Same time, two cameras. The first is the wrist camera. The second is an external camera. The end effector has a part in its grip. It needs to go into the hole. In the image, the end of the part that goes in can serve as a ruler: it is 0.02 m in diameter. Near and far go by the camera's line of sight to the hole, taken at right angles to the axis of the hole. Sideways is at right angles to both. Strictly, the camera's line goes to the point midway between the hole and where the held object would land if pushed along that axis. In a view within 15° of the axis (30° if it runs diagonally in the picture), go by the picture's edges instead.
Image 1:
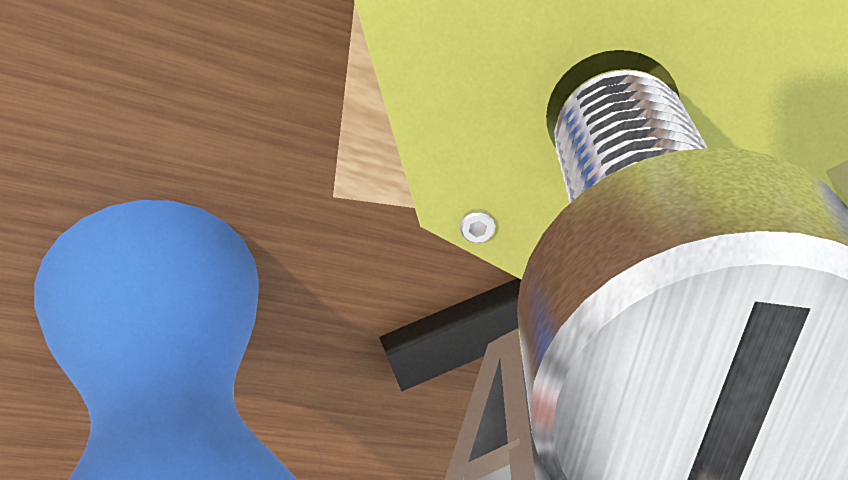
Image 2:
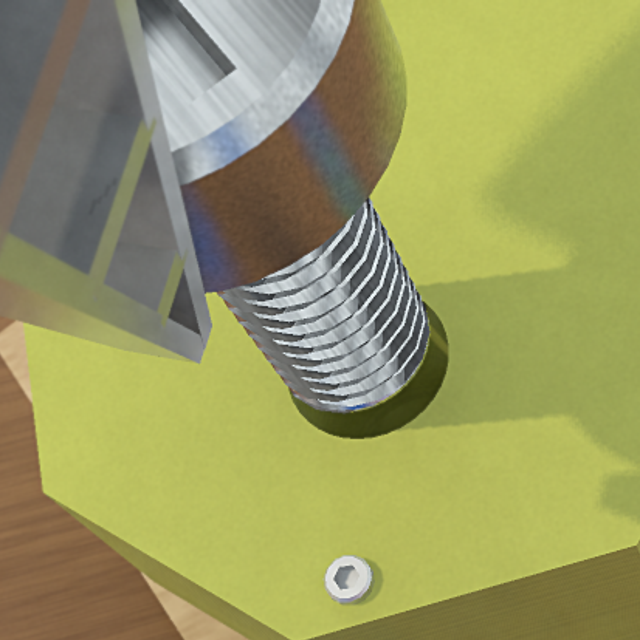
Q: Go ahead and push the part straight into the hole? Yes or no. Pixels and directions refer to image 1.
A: Yes. It's lined up and straight, so guide it straight in.
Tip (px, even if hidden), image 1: (618, 128)
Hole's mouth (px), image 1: (613, 114)
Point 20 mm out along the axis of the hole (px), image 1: (635, 169)
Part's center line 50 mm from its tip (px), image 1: (693, 313)
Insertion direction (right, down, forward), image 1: [0.01, -0.50, 0.86]
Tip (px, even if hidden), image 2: (354, 342)
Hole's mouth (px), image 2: (366, 361)
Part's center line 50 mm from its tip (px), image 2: (209, 111)
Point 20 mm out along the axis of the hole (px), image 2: (319, 286)
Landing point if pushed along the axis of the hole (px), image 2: (366, 361)
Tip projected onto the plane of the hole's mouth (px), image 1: (612, 113)

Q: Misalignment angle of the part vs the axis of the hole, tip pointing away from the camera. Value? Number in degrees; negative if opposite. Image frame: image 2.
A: 0

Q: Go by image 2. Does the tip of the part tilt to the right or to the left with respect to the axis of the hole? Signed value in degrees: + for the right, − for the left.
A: 0
